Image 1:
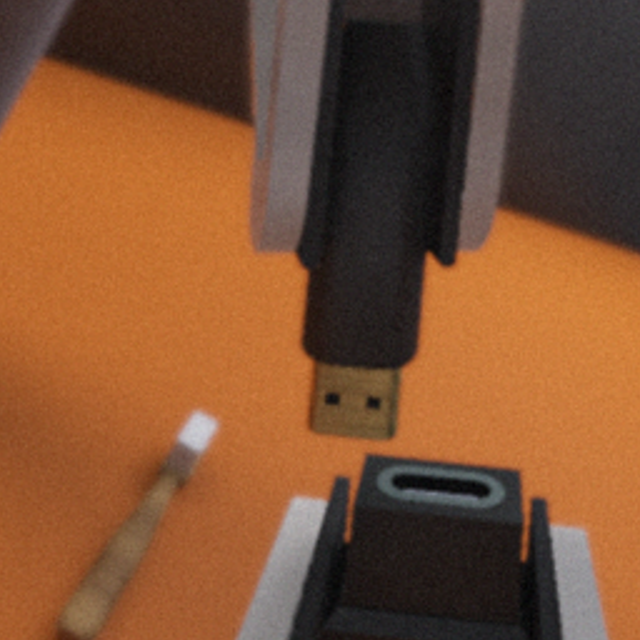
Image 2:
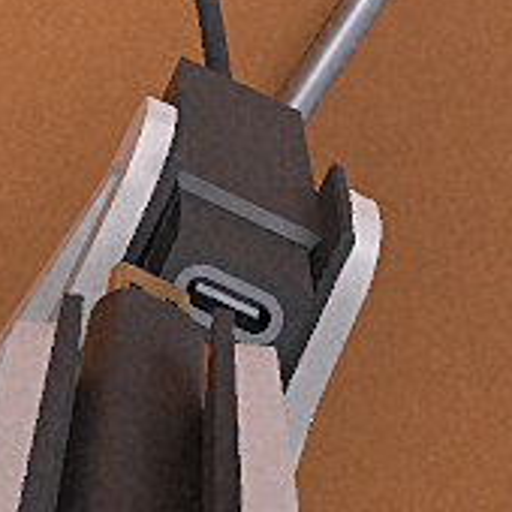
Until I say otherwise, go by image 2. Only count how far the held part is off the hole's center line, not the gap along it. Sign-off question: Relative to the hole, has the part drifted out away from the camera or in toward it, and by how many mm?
In toward the camera, 4 mm
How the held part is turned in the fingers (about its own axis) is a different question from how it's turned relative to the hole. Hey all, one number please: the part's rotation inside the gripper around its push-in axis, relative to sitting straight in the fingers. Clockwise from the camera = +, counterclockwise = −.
20°
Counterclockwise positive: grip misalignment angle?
-20°
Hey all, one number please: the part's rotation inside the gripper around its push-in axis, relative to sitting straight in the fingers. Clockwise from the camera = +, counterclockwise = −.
20°
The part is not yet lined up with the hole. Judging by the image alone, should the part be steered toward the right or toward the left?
Toward the right
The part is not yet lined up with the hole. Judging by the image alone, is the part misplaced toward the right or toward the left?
Toward the left
